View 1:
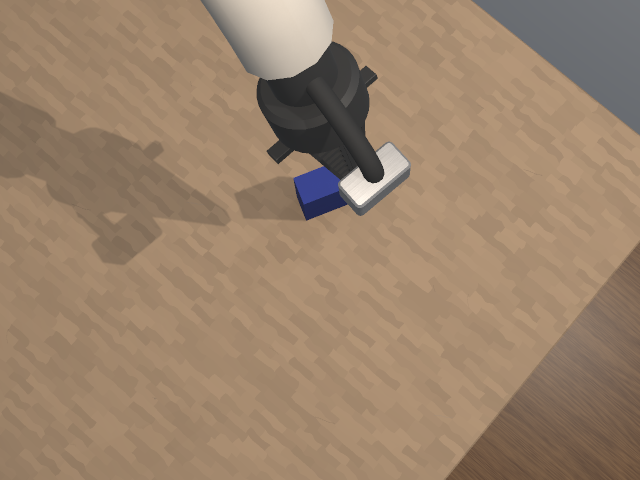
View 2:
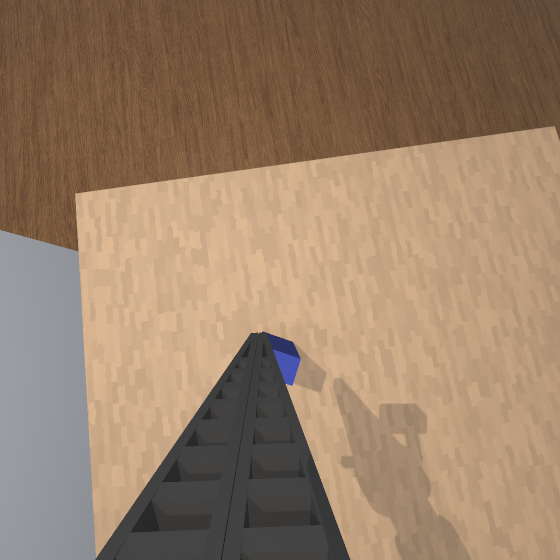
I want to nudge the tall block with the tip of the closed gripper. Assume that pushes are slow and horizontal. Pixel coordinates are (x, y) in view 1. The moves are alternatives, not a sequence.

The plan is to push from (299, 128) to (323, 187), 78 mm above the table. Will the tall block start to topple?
Yes.

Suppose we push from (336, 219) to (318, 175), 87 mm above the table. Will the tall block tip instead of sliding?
Yes

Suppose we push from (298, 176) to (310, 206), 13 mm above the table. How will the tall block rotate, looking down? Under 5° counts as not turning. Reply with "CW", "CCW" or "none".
CCW
